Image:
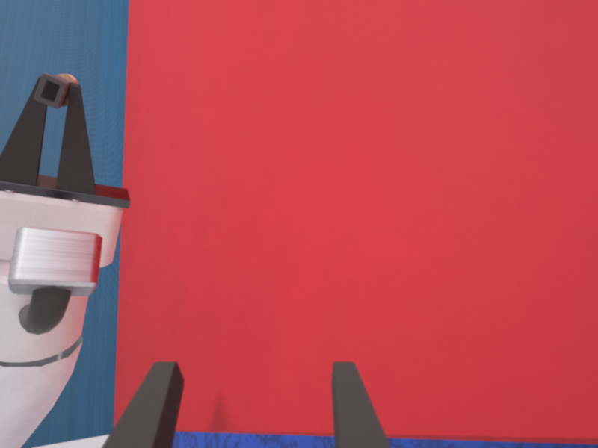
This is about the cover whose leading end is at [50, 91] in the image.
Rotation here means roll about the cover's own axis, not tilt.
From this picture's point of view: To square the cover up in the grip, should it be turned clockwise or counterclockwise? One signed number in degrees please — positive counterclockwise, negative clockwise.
11
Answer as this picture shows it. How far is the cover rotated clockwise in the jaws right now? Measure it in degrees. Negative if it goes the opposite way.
11
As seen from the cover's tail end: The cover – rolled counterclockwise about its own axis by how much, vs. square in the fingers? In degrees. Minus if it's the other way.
11
